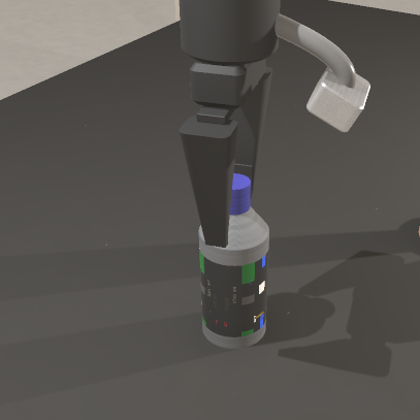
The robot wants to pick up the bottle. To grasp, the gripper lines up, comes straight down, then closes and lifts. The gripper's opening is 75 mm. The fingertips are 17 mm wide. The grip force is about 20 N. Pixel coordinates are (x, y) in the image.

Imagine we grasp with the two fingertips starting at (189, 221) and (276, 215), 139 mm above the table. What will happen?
A finger catches its edge, and pushes it aside.
